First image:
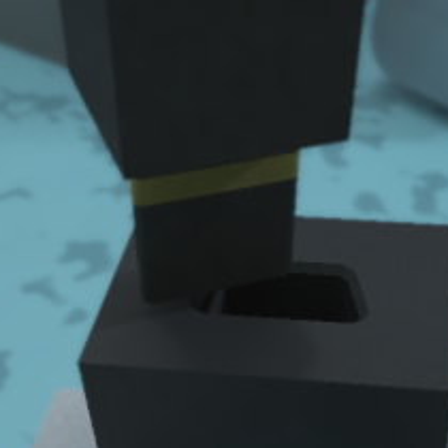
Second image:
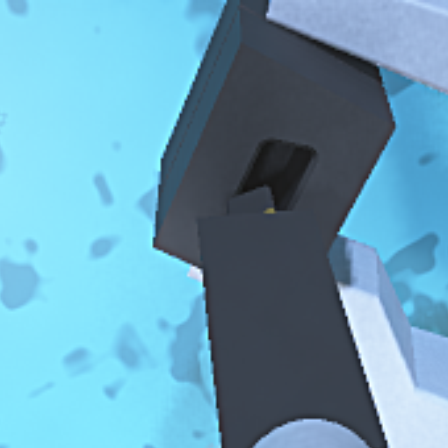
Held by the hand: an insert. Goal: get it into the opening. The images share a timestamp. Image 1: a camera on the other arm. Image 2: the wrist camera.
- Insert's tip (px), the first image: (208, 268)
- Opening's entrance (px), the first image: (282, 288)
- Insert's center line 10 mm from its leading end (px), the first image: (205, 104)
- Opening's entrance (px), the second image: (270, 189)
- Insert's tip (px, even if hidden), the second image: (250, 233)
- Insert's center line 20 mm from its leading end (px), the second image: (268, 325)
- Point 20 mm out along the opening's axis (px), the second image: (277, 285)
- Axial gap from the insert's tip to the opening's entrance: 1 mm
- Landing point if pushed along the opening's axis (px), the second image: (250, 229)
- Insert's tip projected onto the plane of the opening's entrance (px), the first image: (209, 283)
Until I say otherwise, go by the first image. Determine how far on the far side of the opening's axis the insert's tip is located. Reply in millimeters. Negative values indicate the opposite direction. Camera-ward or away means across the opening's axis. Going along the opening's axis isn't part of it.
1
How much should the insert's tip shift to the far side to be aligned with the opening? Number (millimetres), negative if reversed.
-1
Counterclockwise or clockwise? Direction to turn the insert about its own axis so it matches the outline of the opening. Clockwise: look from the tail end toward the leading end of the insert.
Clockwise
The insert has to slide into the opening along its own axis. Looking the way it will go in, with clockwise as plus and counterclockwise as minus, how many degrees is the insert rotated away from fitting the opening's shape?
-29.3°
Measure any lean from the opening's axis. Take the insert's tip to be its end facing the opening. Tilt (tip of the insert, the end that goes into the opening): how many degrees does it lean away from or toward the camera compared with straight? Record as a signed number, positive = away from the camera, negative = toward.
2.8°
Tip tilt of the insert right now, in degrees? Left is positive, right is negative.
+3.3°
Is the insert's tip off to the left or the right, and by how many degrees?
The left, 3.3°
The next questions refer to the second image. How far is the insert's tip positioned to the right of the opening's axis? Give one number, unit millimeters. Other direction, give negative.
-2
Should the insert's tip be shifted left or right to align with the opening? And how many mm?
2 mm right
